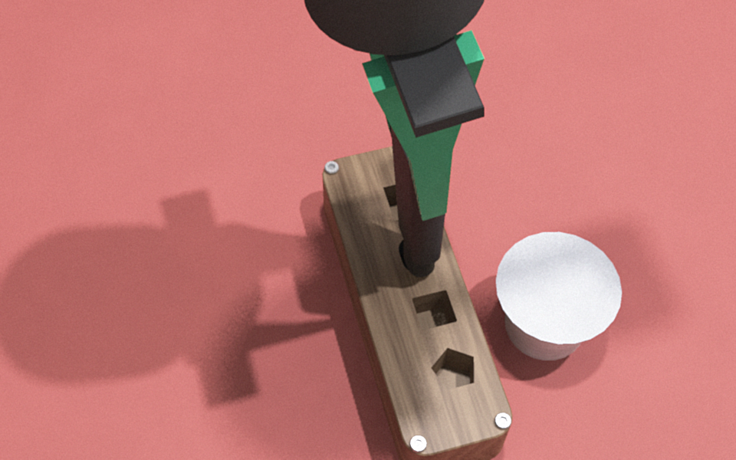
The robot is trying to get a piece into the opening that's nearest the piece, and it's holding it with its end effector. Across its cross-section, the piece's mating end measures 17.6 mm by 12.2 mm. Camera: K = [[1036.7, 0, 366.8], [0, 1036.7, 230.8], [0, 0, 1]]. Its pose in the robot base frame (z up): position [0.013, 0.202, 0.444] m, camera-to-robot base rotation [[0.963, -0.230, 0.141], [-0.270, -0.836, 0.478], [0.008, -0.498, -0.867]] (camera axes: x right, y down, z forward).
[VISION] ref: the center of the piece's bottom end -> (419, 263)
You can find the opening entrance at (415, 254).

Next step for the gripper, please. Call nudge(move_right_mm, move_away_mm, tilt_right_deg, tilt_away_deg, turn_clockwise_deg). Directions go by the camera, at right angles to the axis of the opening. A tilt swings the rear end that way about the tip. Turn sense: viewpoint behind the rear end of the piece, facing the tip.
nudge(-2.2, 5.4, 3, -7, 1)

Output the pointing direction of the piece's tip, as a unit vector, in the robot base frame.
[0.00, -0.14, -0.99]

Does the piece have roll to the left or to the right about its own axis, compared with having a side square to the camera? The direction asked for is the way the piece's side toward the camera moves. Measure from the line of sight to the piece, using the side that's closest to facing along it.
Right

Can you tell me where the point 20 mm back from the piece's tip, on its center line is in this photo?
(419, 236)

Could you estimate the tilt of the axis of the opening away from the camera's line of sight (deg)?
29

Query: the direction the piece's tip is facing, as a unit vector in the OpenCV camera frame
[0.03, 0.61, 0.79]

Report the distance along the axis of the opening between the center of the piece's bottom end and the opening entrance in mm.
1.6 mm

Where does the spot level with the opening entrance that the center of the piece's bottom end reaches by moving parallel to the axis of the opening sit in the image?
(418, 265)

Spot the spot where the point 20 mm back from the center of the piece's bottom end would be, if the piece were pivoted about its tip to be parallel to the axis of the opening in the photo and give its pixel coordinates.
(421, 241)

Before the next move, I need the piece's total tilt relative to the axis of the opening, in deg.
8
